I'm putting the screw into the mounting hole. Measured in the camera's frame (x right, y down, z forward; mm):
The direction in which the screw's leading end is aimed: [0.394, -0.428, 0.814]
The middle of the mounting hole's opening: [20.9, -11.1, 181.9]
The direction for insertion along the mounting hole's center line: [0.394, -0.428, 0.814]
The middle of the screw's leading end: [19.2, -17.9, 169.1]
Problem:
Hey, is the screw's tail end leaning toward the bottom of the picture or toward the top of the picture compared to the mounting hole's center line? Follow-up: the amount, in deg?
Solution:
0 degrees
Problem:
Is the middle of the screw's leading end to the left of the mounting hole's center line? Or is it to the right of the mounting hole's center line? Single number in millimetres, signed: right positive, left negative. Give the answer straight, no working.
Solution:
2
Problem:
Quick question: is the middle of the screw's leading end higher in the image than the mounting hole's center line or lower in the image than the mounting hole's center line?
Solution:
Higher
